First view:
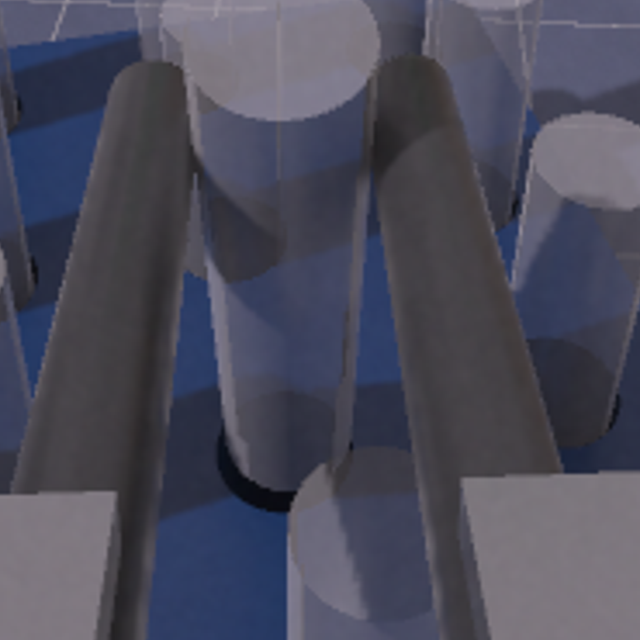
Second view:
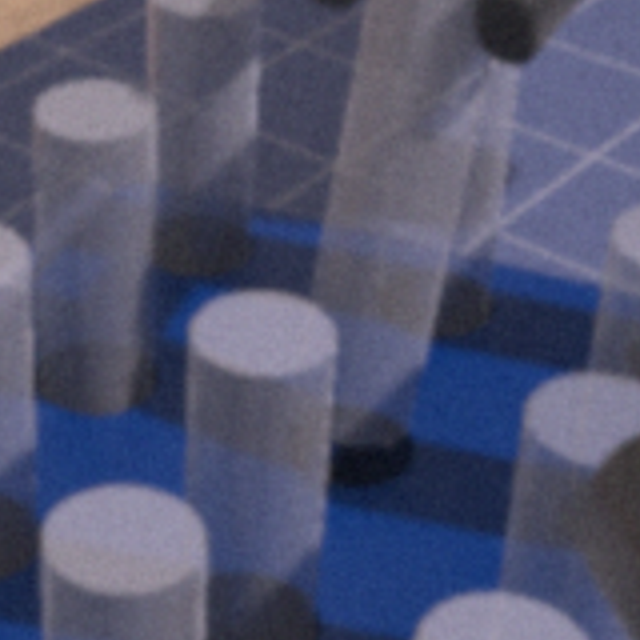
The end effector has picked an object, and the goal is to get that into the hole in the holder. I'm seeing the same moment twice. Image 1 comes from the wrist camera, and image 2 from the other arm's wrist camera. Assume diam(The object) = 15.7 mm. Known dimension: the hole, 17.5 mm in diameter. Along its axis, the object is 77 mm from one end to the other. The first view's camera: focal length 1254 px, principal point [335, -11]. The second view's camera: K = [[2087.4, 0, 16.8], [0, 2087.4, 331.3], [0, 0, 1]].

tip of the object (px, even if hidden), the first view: [288, 431]
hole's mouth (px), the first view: [284, 449]
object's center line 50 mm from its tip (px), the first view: [284, 221]
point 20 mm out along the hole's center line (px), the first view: [284, 349]
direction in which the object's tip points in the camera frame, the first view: [-0.02, 0.66, 0.75]
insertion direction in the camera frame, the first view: [-0.02, 0.81, 0.59]
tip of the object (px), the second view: [347, 421]
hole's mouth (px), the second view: [349, 445]
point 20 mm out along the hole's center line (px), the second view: [359, 323]
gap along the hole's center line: 3.9 mm
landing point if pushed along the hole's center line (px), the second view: [346, 444]
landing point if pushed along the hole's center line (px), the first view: [288, 449]
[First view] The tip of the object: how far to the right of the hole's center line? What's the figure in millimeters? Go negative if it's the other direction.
0.5
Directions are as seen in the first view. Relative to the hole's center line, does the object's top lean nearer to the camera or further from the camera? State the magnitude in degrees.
nearer, 12°
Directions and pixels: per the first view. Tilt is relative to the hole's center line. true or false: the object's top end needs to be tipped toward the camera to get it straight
false
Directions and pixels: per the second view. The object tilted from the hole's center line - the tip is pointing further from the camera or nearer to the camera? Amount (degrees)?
nearer, 10°
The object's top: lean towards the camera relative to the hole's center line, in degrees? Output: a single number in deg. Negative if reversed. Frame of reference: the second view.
-10
